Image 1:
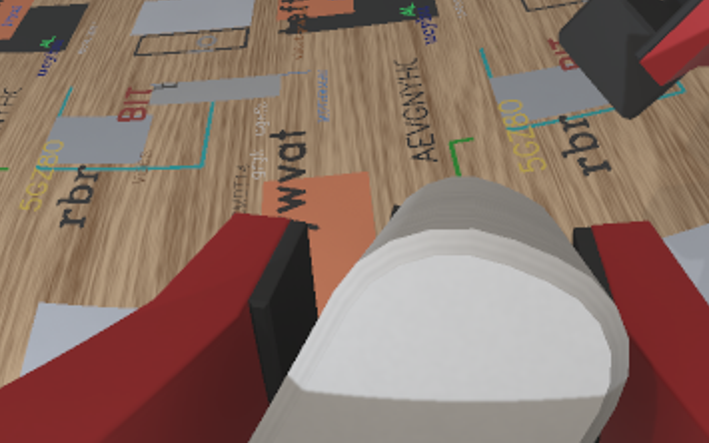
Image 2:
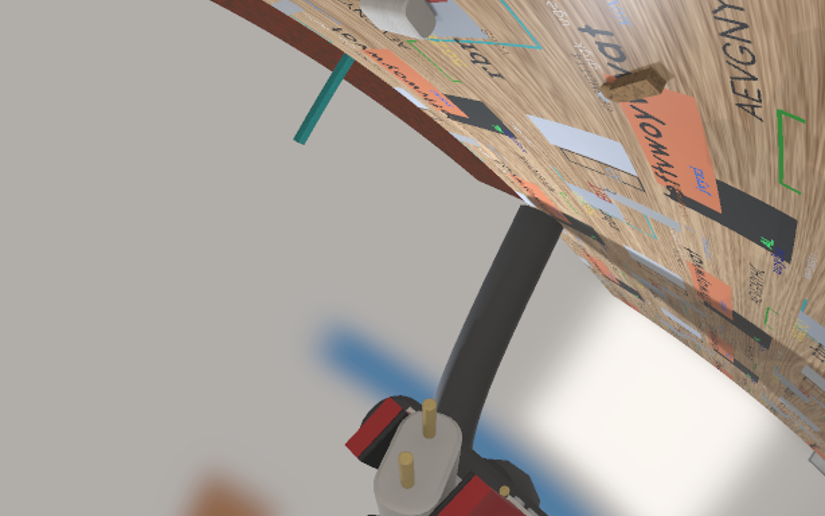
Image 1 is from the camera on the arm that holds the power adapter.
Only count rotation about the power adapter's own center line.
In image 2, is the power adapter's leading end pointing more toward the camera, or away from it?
Toward

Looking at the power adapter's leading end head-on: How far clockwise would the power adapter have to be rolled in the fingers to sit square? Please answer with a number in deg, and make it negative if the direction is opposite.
26

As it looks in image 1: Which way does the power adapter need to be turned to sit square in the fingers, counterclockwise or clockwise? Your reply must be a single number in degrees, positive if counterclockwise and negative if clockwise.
26

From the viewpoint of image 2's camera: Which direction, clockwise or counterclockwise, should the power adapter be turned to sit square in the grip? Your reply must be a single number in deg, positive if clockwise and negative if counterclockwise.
26

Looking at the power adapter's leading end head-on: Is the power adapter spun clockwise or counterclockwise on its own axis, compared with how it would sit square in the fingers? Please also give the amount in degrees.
26° counterclockwise
